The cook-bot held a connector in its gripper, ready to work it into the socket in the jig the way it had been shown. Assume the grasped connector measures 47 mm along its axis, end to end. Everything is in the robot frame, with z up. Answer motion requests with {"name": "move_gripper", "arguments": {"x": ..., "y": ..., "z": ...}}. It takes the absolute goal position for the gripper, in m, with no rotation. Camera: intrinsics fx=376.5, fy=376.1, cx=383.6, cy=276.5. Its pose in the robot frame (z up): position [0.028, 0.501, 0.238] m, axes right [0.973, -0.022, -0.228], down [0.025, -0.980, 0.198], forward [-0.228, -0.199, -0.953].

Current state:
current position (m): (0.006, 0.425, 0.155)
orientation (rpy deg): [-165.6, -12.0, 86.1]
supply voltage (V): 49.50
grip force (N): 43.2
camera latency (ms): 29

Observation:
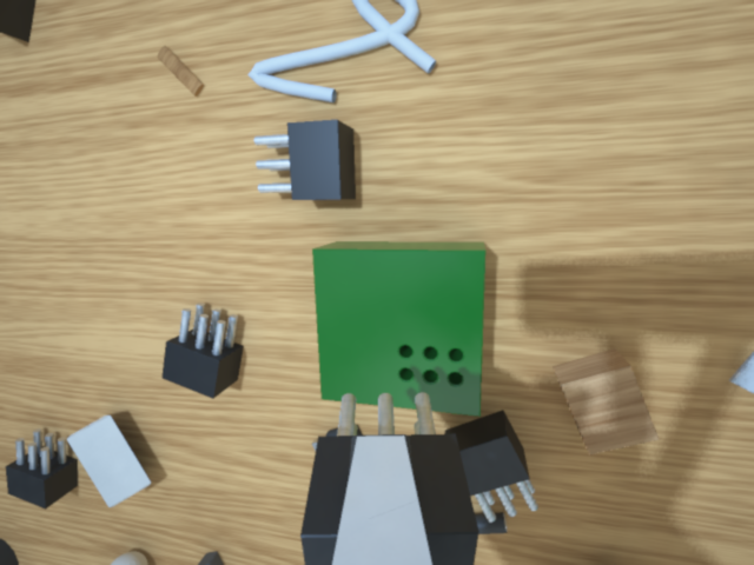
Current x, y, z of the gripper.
(0.006, 0.425, 0.155)

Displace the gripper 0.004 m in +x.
{"name": "move_gripper", "arguments": {"x": 0.010, "y": 0.425, "z": 0.155}}

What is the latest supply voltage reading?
49.50 V
